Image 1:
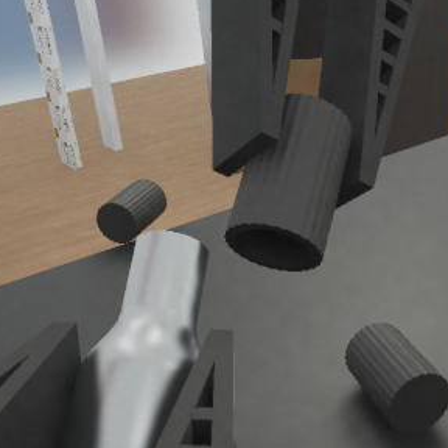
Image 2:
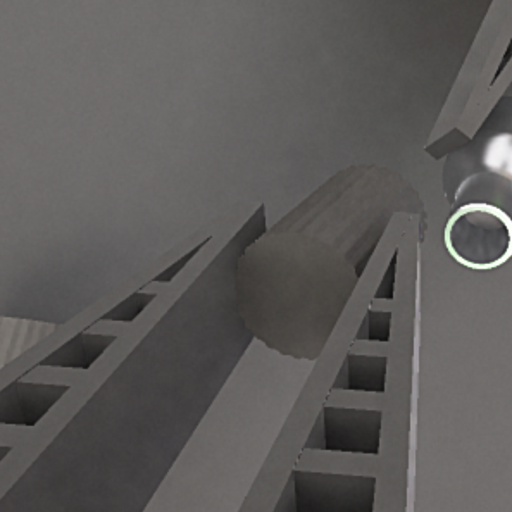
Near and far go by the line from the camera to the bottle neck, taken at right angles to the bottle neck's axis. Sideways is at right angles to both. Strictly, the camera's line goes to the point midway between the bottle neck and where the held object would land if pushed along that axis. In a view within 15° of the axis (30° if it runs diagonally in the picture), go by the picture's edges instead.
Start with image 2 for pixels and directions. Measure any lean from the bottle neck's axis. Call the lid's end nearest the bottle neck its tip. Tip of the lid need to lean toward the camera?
Yes
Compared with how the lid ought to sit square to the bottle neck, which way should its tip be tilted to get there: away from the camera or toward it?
Toward it
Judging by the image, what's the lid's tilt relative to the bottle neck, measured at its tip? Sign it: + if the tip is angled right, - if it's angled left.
7°
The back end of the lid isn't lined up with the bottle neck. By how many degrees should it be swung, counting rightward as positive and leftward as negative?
+7°
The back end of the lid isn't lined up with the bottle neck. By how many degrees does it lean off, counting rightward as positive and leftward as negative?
-7°
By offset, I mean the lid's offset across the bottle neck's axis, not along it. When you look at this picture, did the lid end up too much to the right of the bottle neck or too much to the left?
left
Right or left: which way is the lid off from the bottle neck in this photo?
It's off to the left.
